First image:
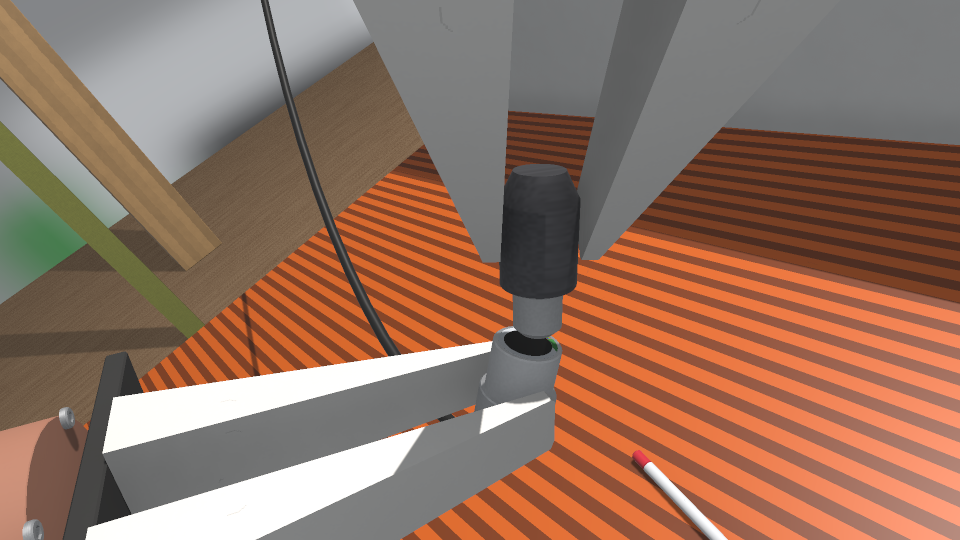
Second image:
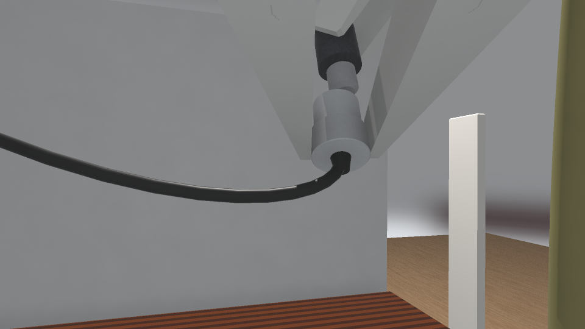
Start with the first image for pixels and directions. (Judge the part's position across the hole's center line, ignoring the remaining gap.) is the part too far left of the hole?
no
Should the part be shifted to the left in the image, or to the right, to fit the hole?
It should be shifted to the left.
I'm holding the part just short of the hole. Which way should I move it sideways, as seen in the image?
Left.
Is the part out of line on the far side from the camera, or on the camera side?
On the camera side, 4.0 mm.
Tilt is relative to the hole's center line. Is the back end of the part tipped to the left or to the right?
left
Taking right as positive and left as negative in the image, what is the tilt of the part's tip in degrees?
10°
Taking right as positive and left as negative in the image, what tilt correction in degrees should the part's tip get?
-10°
